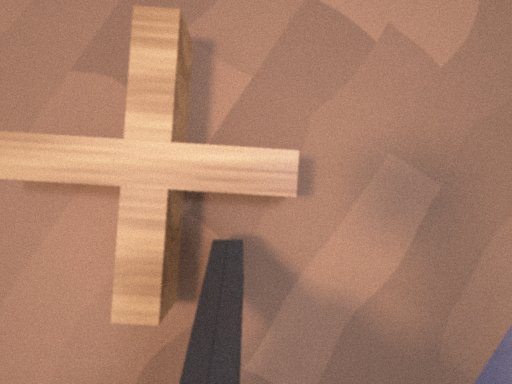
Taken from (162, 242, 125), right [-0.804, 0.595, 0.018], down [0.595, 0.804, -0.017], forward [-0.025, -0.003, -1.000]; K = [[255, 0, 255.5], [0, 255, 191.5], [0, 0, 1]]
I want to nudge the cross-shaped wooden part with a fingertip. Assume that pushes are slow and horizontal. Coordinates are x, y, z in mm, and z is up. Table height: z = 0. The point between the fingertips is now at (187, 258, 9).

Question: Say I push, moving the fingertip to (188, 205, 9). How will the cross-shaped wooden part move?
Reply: It slides along with almost no turn.

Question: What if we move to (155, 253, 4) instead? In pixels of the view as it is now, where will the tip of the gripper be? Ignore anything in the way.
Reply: (277, 207)
